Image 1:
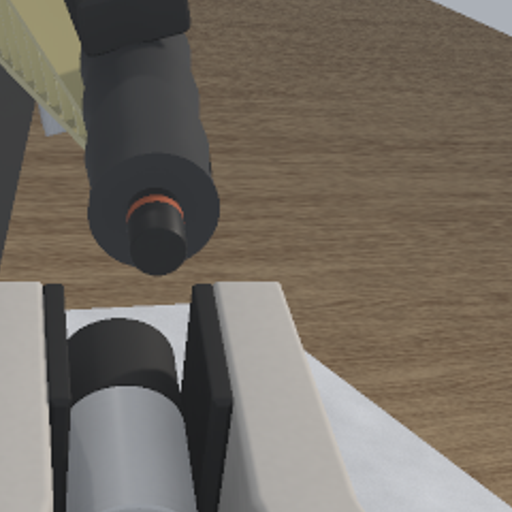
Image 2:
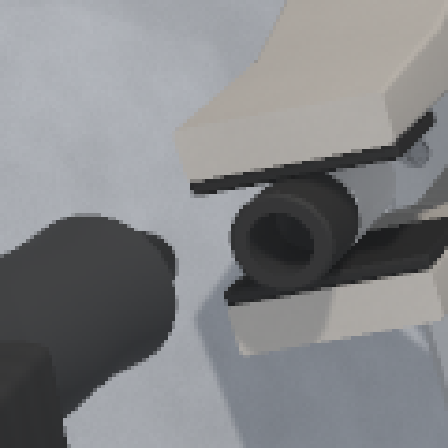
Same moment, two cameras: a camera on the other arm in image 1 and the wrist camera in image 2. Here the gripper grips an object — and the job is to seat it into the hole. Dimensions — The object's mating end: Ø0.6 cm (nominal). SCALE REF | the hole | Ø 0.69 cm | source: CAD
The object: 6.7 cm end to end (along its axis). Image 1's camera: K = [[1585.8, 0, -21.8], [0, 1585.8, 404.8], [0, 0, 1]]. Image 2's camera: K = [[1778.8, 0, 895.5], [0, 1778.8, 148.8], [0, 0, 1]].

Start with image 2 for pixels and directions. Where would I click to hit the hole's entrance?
[280, 243]
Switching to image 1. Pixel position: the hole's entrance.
[115, 361]
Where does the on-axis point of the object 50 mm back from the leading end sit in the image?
[134, 52]
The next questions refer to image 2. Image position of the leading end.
[148, 262]
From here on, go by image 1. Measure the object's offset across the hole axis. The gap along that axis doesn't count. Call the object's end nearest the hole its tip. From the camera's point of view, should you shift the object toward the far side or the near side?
The near side
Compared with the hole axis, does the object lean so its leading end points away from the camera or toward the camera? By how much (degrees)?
Toward, 6 deg
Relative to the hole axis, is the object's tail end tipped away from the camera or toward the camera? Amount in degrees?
Away, 6 deg
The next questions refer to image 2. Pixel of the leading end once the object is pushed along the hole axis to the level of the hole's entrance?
[233, 194]
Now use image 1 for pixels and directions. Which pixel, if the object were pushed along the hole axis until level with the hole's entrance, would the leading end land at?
[178, 388]
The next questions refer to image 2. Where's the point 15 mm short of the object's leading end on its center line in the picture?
[56, 318]
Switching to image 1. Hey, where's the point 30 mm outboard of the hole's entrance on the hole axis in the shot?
[97, 179]
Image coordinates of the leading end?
[158, 252]
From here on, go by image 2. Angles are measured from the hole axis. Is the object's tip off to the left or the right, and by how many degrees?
The right, 6°
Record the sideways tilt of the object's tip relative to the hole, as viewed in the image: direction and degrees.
Right, 6°
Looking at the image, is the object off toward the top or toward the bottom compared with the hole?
It's off toward the top of the image.
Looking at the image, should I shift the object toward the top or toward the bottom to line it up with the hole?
Shift it toward the bottom of the image.
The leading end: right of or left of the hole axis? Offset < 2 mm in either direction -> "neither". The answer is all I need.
Left
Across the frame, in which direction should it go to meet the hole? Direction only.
right
